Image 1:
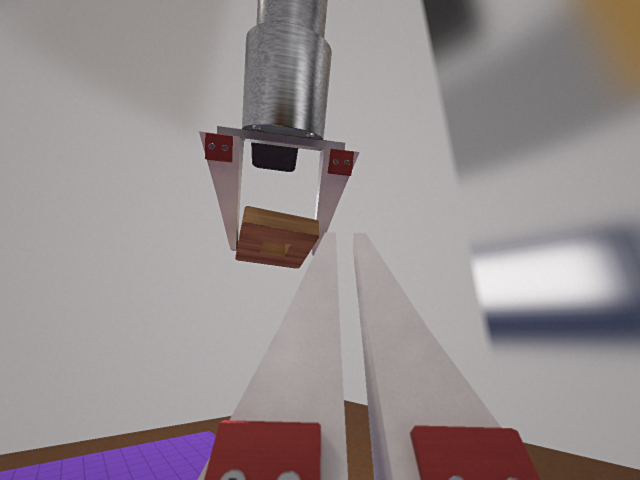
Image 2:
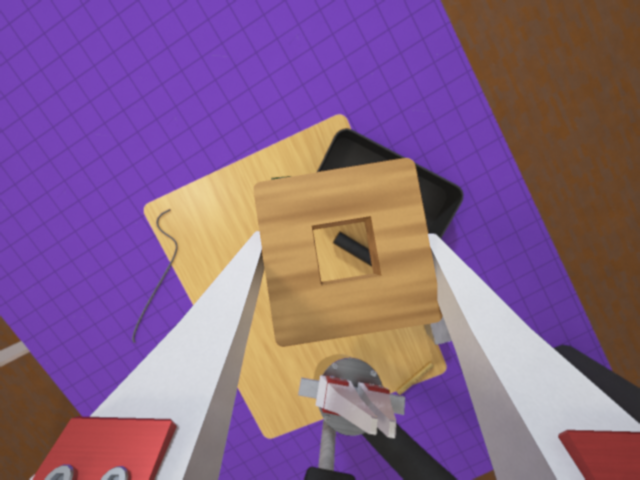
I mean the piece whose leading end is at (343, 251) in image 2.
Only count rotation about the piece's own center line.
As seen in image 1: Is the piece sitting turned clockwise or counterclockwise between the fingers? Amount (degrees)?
10.1 degrees clockwise
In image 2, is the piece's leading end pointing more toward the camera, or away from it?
Away
